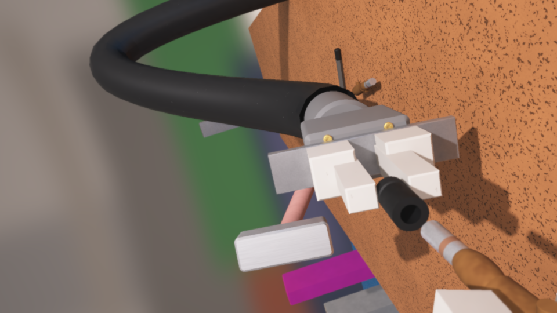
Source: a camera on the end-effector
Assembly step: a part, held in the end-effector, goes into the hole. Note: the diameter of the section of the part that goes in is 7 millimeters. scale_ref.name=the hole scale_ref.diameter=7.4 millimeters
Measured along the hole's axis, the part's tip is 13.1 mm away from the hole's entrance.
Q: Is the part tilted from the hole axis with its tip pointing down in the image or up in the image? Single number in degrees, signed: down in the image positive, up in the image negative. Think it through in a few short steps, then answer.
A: Tip at (430, 229)
30 mm back along its center line: (498, 291)
If it were straight, that would be at (479, 283)
The difference has a component of 9.2 px down in the image
At about 3.7 px/mm, that's 9.2 / 3.7 = 2.5 mm
Its rear end leans asin(2.5 / 30) = 5° that way, so its tip points up in the image
Answer: -5

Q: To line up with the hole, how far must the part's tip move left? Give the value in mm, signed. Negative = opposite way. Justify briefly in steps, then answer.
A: Tip at (430, 229), hole at (410, 214)
Gap along the axis ≈ 13.1 mm
Pushed straight in, it lands at (415, 213)
Its miss has a component of 4.7 px right
Scale that way ≈ 2.84 px/mm
Offset = 4.7 / 2.84 = 1.7 mm
Answer: 1.7

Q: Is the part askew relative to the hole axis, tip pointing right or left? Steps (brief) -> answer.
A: Tip at (430, 229)
30 mm back along its center line: (498, 291)
If it were straight, that would be at (479, 283)
The difference has a component of 21.4 px right
At about 4.12 px/mm, that's 21.4 / 4.12 = 5.2 mm
Its rear end leans asin(5.2 / 30) = 10° that way, so its tip points left
Answer: Left
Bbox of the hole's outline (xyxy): [400, 204, 421, 224]
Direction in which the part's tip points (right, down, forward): [-0.17, -0.31, 0.93]
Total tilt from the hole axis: 11 degrees
